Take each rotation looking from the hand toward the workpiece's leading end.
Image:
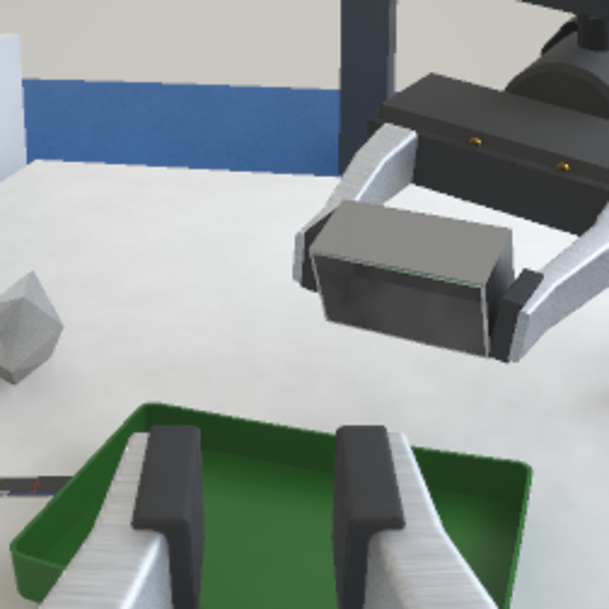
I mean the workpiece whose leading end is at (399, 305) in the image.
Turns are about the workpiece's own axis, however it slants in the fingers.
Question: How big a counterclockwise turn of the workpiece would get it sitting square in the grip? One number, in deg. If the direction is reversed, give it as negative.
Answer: 7
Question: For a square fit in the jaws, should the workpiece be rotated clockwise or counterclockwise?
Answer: Counterclockwise
